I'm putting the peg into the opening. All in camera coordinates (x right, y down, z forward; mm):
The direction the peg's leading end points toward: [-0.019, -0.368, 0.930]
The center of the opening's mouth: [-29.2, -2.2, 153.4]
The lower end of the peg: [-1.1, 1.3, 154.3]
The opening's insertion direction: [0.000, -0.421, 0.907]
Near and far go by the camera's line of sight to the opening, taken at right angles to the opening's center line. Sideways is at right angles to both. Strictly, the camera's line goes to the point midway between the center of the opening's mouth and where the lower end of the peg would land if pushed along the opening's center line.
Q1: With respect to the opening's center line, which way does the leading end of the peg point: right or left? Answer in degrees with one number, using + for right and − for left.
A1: 0
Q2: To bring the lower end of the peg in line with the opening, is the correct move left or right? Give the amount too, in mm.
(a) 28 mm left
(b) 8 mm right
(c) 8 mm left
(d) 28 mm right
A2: a
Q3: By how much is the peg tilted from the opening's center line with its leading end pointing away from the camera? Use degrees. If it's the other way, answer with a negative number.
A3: 3
